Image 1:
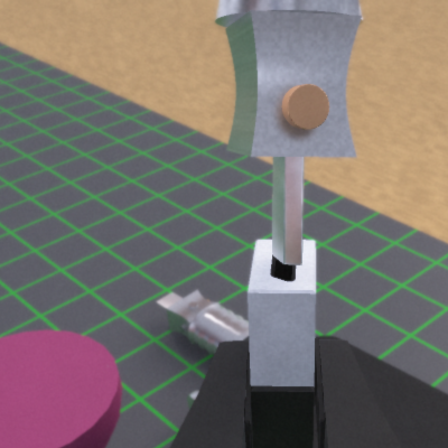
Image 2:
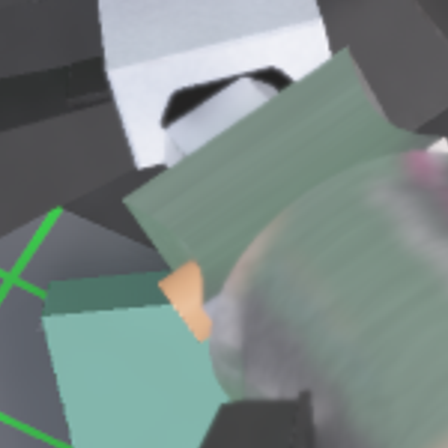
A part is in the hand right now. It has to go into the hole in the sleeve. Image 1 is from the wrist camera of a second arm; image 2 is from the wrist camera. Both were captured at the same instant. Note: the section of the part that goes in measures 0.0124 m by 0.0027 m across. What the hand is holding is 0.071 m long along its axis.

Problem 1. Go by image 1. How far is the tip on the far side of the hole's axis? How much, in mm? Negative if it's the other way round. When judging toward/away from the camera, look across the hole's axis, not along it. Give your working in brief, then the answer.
Image 1: tip at (285, 259), hole at (283, 263)
Image 2: tip at (210, 113), hole at (229, 96)
Let g be the gap along the axis, d the offset away from image 1's camera, and s the offset to the right in image 1
s ≈ 0.3 mm
In image 1 it looks 0.7 mm out along the axis: 0.9 g + 0.43 d = 0.7
In image 2 it looks -2.0 mm across the axis (right is positive): 1.0 d + 0.08 s = -2.0
Solving: g = 1.7 mm, d = -2.0 mm
Answer: -2.0
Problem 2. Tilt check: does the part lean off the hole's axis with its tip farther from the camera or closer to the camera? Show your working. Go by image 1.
If it were straight, the part would be seen about 65° from end-on
It's seen about 80° from end-on
Its tail end leans 80 - 65 = 15° farther from the camera, so its tip points closer to the camera
Answer: Closer
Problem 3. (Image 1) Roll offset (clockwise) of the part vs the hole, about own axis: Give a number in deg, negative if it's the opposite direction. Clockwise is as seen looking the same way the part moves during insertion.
-15
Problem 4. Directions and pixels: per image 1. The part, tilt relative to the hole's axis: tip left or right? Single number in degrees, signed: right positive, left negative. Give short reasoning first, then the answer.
Tip at (285, 259)
30 mm back along its center line: (287, 67)
If it were straight, that would be at (284, 71)
The difference has a component of 3.5 px right
At about 6.67 px/mm, that's 3.5 / 6.67 = 0.5 mm
Its tail end leans asin(0.5 / 30) = 1° that way, so its tip points left
Answer: -1
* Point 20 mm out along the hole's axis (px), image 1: (282, 146)
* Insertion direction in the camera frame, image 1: [0.00, 0.87, 0.50]
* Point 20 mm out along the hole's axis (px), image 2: (252, 201)
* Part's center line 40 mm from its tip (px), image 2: (385, 311)
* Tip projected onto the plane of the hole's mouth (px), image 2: (209, 104)
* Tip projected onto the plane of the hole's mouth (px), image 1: (285, 268)
